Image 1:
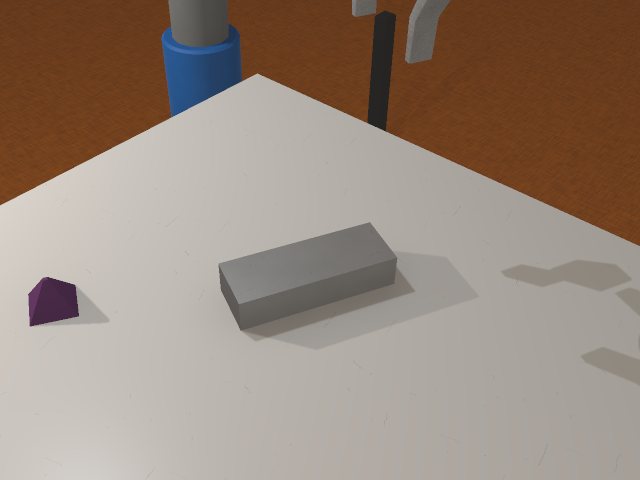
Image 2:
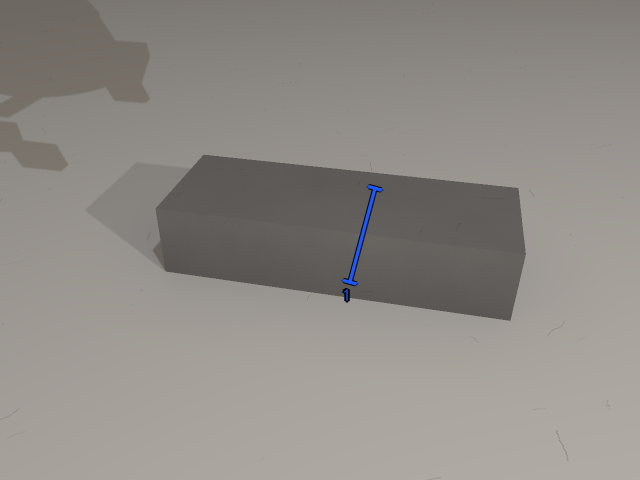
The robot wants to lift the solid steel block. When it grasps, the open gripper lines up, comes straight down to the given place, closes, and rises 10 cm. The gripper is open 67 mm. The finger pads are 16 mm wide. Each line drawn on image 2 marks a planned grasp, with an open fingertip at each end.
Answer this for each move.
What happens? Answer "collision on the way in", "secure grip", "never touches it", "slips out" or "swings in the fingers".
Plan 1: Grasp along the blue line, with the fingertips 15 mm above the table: secure grip
